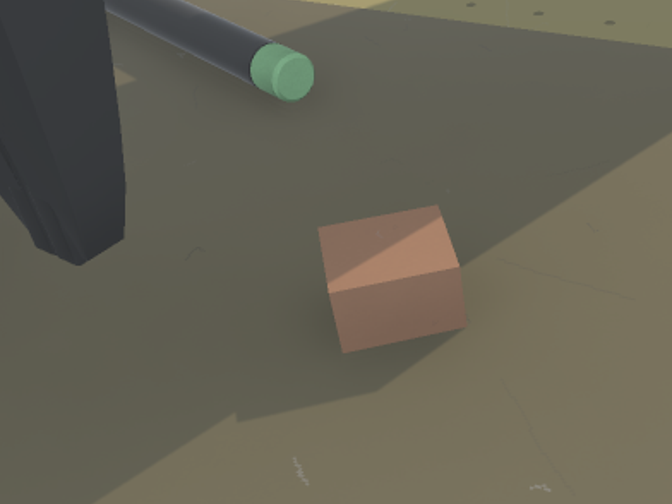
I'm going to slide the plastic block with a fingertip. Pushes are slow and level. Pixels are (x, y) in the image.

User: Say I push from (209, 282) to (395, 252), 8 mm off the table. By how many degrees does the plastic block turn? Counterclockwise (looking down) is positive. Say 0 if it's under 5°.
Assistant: -39
